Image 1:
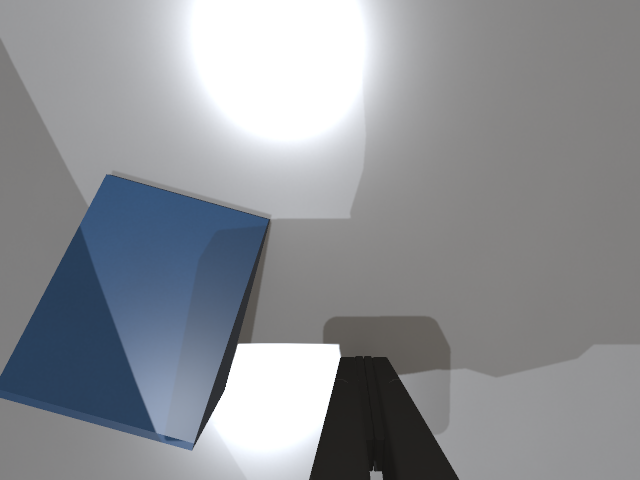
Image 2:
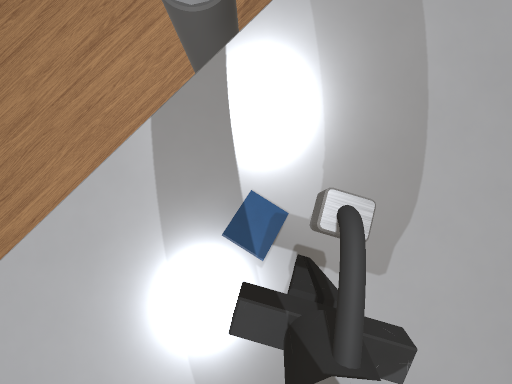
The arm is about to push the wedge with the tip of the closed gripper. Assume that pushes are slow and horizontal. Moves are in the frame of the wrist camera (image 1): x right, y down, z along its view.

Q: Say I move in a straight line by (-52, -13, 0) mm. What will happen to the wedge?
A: It slides along with almost no turn.

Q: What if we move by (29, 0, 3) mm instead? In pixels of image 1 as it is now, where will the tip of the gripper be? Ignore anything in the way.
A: (454, 366)
